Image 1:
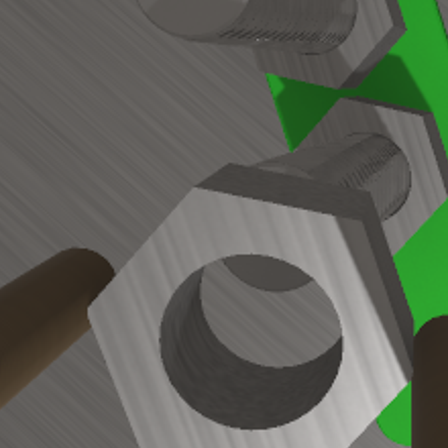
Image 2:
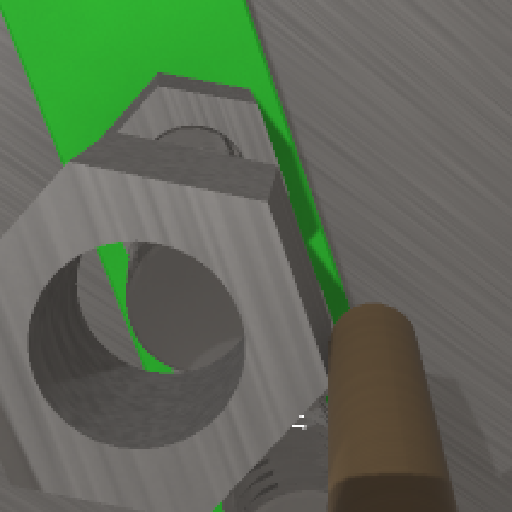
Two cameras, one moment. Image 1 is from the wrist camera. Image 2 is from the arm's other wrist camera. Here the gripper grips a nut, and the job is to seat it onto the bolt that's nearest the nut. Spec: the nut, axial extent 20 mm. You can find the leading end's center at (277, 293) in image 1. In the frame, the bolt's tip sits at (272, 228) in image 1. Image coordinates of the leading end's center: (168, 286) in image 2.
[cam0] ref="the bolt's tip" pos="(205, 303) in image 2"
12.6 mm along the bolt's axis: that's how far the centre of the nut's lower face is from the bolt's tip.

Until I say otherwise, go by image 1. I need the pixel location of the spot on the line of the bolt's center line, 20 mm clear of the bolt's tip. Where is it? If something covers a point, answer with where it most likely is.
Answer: (225, 253)
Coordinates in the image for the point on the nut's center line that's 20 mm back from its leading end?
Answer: (251, 342)
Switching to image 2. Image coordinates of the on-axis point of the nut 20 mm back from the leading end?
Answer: (137, 345)
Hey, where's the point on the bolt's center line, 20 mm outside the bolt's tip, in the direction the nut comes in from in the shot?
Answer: (212, 363)
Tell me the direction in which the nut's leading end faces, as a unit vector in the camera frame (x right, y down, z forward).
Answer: [-0.01, -0.13, 0.99]
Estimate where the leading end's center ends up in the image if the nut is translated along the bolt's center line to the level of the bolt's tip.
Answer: (167, 254)
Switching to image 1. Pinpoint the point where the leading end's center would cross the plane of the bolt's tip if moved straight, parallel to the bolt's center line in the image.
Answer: (302, 274)
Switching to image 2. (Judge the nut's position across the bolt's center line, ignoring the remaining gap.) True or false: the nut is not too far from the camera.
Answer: True
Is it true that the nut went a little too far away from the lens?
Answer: No
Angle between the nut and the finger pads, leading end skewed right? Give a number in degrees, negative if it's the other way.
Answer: 0
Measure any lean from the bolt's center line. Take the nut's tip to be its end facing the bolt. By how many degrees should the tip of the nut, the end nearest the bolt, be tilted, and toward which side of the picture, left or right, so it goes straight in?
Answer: 10° to the left
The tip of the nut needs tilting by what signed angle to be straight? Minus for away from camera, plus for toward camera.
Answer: +3°
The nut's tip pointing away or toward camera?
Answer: away
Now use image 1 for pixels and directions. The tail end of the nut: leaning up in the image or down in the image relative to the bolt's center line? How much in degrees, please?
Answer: down, 3 degrees
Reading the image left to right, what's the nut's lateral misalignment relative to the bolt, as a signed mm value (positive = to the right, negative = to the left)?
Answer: +5.4 mm
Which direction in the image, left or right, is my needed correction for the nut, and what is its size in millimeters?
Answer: Left, 5.4 mm
